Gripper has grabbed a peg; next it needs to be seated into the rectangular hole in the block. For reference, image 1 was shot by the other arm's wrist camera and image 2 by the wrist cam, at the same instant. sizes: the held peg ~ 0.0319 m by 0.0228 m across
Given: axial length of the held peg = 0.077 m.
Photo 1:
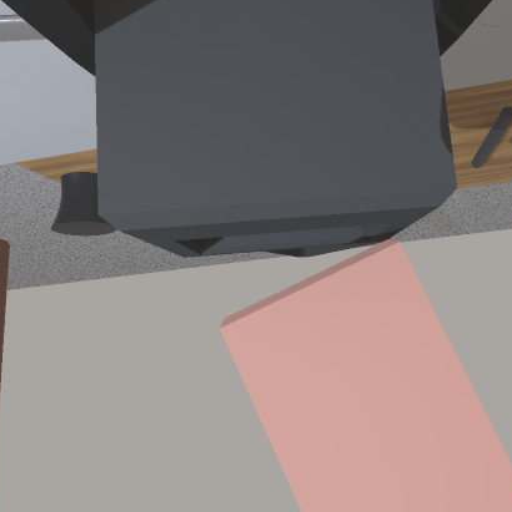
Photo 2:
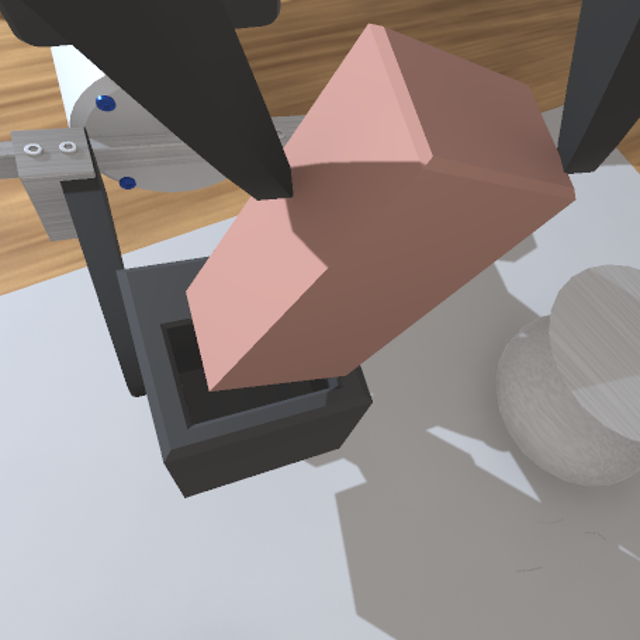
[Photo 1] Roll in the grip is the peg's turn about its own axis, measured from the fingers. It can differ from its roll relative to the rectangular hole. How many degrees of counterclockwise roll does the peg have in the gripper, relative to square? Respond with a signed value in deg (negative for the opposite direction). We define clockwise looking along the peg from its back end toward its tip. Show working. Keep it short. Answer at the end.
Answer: Across its tip, its midline runs from (229, 316) to (376, 246)
Square in the fingers, that would run from (230, 315) to (369, 249)
So it's rolled about 17° counterclockwise
Final answer: +17
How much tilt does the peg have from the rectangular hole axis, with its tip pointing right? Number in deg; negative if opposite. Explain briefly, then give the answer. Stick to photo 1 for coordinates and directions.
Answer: Tip at (304, 280)
30 mm back along its center line: (378, 436)
If it were straight, that would be at (319, 455)
The difference has a component of 61.2 px right
At about 5.76 px/mm, that's 61.2 / 5.76 = 10.6 mm
Its back end leans asin(10.6 / 30) = 21° that way, so its tip points left
Final answer: -21
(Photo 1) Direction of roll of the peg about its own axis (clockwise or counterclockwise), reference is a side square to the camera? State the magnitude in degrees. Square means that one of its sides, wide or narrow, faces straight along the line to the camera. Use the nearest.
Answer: Clockwise, 4 deg
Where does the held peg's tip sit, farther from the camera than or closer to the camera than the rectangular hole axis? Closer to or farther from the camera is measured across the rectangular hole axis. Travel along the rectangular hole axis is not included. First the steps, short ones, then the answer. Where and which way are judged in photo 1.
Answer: Photo 1: tip at (304, 280), rectangular hole at (284, 241)
Photo 2: tip at (268, 338), rectangular hole at (255, 356)
Let g be the gap along the axis, d the offset away from photo 1's camera, and s the offset to the right in photo 1
s ≈ 3.1 mm
In photo 1 it looks 7.5 mm out along the axis: 0.99 g + 0.11 d = 7.5
In photo 2 it looks 4.3 mm out along the axis: 0.34 g - 0.89 d + 0.31 s = 4.3
Solving: g = 7.7 mm, d = -0.8 mm
Final answer: Closer
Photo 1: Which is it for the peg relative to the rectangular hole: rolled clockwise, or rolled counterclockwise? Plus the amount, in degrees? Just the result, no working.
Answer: Clockwise, 2 deg
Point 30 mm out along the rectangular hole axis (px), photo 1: (297, 409)
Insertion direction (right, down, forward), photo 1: [-0.09, -0.98, 0.16]
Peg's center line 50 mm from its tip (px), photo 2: (386, 218)
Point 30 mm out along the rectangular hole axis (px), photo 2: (258, 304)
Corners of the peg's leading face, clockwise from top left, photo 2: (191, 299), (315, 298), (337, 373), (212, 387)
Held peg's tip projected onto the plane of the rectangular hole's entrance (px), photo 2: (267, 350)
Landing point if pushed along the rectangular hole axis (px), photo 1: (301, 239)
